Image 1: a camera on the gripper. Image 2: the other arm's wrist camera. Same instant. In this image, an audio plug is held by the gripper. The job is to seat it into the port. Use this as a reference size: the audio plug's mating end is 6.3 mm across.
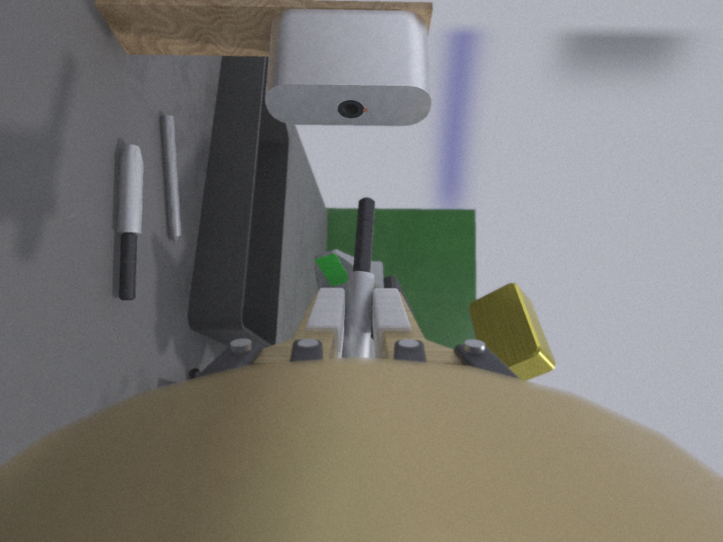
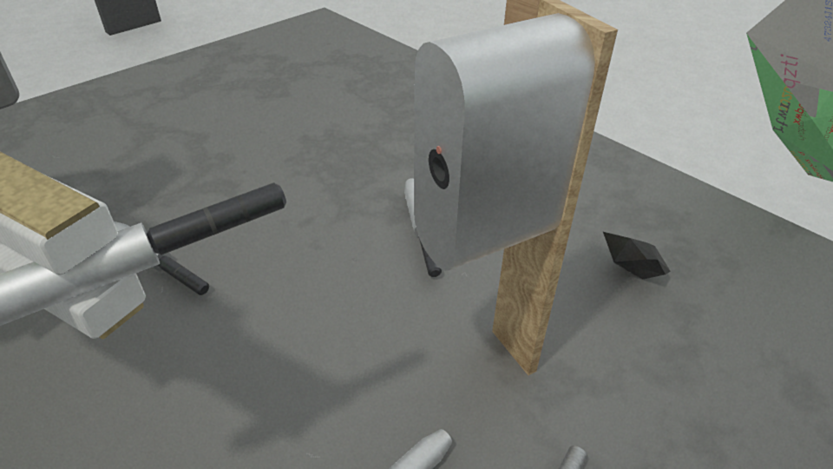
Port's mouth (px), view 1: (350, 109)
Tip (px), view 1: (367, 199)
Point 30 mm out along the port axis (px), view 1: (349, 173)
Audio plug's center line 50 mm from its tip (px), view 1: (357, 330)
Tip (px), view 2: (282, 193)
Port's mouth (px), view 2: (438, 169)
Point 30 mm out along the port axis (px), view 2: (333, 202)
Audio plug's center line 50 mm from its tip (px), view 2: (50, 280)
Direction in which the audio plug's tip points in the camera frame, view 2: [0.86, -0.38, 0.33]
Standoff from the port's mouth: 41.8 mm
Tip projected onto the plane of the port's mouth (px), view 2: (439, 147)
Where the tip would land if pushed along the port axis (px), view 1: (367, 109)

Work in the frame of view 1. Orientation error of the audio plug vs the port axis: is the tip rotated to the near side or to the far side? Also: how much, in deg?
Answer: Near side, 1.2°

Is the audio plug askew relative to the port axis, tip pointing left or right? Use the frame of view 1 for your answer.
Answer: Right

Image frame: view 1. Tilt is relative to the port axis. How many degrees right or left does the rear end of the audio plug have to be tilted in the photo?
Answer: 3.9° right.

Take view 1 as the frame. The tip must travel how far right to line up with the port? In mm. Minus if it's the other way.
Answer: -6.7

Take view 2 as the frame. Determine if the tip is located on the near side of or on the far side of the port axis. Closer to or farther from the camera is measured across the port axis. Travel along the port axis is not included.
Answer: Near side
